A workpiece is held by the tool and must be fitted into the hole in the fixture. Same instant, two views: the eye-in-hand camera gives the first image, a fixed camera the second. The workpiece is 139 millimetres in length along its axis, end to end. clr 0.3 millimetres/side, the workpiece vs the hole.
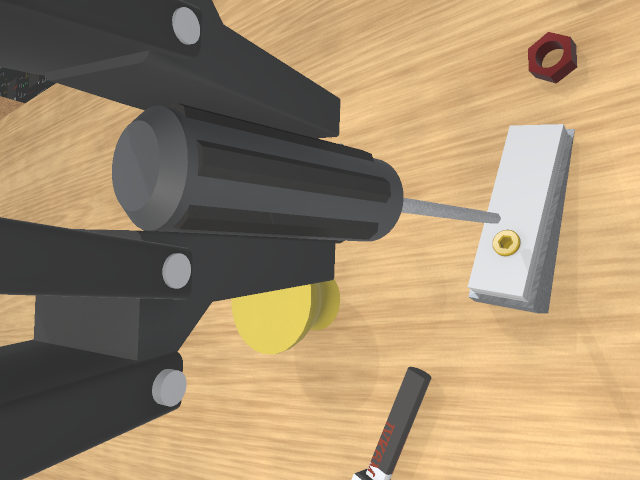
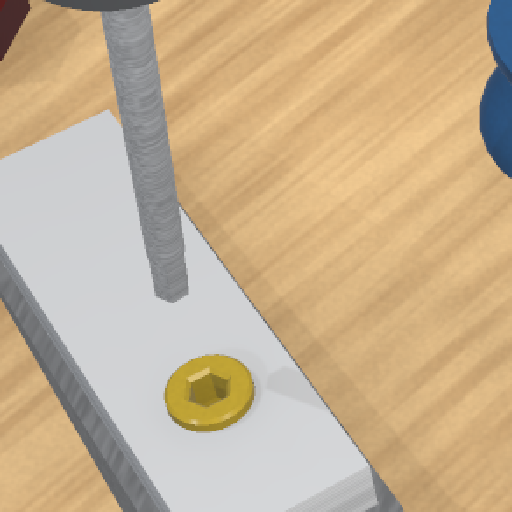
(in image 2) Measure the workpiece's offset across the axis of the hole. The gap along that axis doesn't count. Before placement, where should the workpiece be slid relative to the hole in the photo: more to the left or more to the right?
It should be slid more to the right.
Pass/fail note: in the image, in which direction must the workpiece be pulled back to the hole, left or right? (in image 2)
Right
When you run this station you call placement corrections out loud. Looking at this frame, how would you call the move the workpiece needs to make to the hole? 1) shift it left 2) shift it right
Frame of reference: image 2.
2
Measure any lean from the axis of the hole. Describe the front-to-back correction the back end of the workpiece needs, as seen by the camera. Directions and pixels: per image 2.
Leaning away from the camera
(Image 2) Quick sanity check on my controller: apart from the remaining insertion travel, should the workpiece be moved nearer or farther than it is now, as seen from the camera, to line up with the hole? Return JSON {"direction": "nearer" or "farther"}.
{"direction": "nearer"}
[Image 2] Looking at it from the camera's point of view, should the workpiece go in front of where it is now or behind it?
front
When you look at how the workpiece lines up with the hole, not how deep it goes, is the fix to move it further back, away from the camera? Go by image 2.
No
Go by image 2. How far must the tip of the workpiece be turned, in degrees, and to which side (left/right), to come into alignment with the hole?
3 degrees, right
